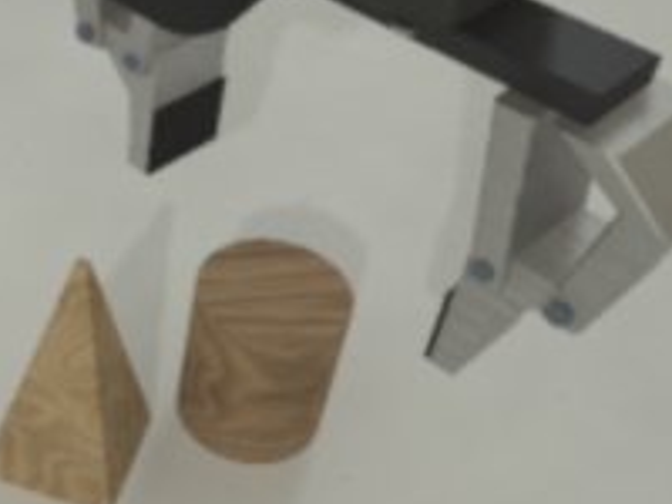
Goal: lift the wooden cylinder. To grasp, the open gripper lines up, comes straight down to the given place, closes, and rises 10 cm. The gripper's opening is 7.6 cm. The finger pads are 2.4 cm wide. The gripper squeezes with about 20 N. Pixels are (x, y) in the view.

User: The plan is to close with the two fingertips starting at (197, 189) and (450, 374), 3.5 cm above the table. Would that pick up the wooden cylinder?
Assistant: Yes
